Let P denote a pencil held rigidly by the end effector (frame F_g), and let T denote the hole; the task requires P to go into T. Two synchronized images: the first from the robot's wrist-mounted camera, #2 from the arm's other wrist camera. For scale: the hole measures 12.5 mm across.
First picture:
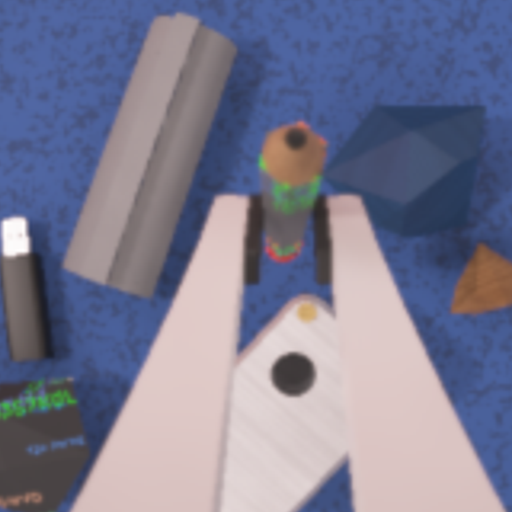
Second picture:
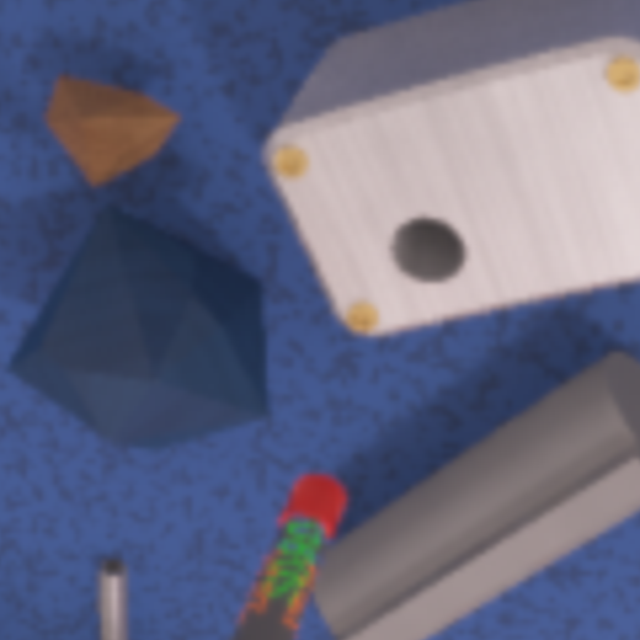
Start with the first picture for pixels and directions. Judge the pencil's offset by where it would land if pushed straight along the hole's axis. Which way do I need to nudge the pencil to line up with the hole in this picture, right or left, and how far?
Right, 3 mm
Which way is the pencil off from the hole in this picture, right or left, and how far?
Left, 3 mm
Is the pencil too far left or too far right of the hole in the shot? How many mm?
Left, 3 mm
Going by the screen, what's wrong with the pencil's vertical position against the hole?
It's high
